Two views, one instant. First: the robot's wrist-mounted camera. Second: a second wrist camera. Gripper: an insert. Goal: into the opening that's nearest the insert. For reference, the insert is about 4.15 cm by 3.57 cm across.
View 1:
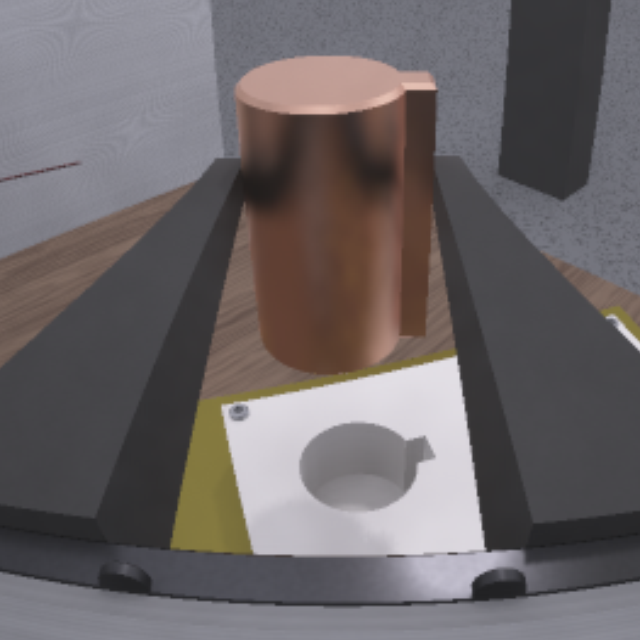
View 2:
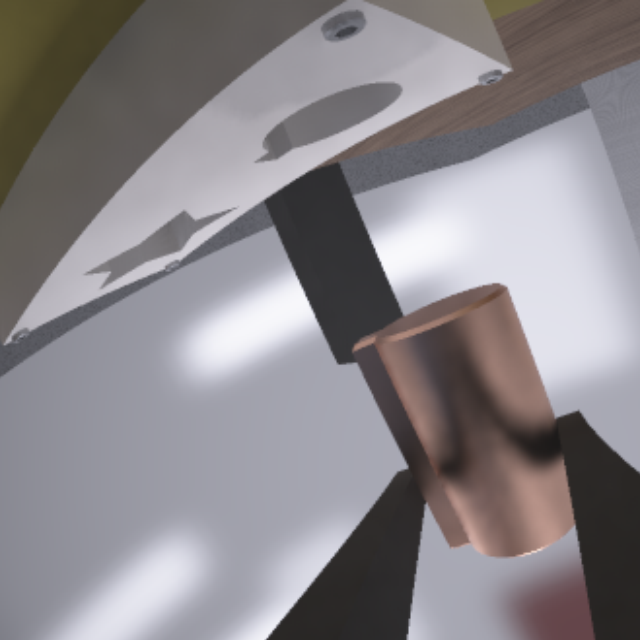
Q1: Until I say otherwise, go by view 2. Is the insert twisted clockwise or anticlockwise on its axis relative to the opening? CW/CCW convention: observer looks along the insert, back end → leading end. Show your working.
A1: Across its leading end, its midline runs from [368, 337] to [512, 281]
Matched to the opening, that would run from [376, 330] to [509, 285]
So it's rolled about 17° clockwise
Answer: Clockwise
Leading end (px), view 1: [330, 329]
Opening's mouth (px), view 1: [358, 464]
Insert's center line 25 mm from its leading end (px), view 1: [326, 247]
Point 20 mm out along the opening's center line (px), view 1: [357, 422]
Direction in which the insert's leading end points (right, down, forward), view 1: [0.00, 0.89, 0.47]
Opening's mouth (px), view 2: [332, 117]
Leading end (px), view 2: [438, 308]
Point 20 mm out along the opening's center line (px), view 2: [361, 186]
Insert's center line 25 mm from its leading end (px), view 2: [474, 396]
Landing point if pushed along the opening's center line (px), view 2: [354, 105]
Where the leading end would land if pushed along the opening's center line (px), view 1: [338, 467]
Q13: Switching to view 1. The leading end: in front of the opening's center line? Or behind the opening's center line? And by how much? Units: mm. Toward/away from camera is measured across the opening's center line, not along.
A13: 0.8 mm in front
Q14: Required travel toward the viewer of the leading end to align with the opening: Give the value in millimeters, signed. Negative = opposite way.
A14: -0.8
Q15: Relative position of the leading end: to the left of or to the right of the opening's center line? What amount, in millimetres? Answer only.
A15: 6.2 mm left
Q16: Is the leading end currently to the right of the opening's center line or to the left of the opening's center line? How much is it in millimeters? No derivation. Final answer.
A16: 6.2 mm left
